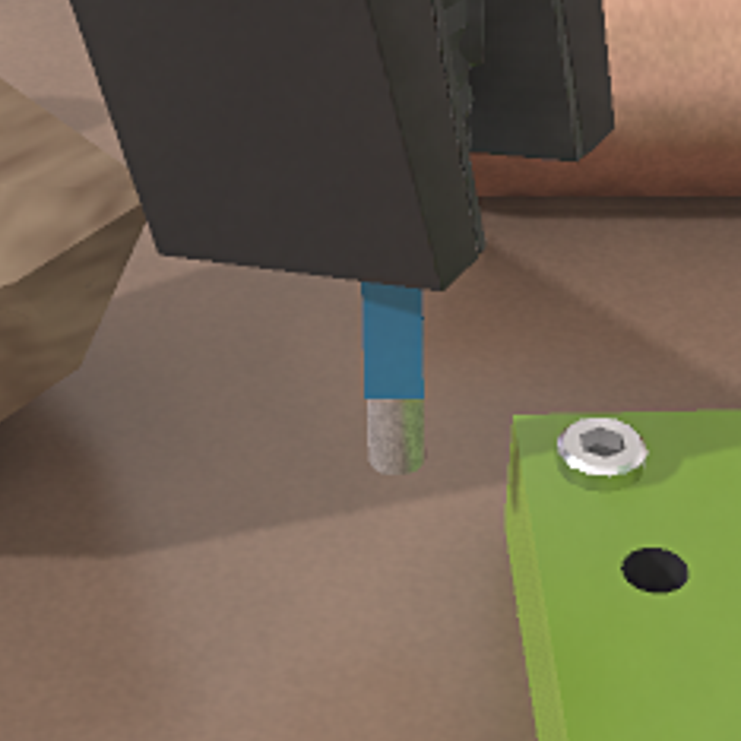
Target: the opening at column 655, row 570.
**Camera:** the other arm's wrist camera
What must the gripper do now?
Tilt the held component's tail end 3° to the right and 6° toward the viewer, pivoting on its tip. Shift the held component 18 mm to the right and 8 mm toward the viewer. Then push it straight in.
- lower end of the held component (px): (396, 460)
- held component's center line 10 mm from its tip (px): (394, 334)
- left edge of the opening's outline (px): (621, 567)
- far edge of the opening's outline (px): (655, 547)
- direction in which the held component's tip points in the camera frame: [0.00, 0.81, 0.58]
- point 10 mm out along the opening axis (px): (672, 453)
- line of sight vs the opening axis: 47°
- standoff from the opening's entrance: 0 mm
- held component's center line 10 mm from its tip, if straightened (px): (400, 344)
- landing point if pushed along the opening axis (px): (396, 464)
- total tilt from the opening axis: 7°
